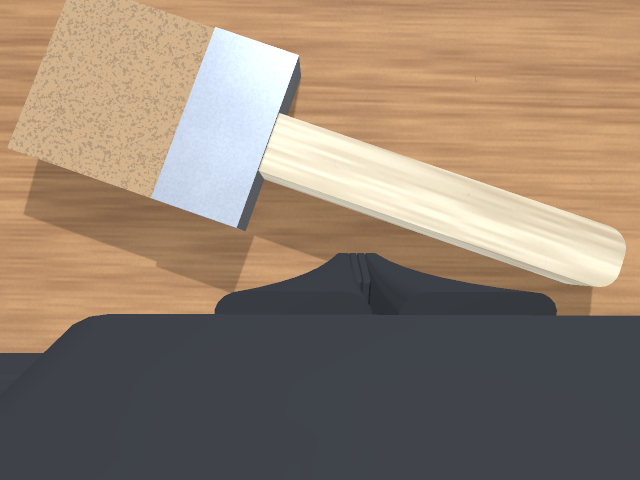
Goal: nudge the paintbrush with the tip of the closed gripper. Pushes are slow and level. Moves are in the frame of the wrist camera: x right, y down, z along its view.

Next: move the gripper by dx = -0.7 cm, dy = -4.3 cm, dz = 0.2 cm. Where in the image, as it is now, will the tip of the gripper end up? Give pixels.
(332, 135)

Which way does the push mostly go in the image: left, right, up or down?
up

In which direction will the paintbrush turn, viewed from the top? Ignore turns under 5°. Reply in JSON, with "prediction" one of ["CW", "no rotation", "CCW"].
{"prediction": "CCW"}
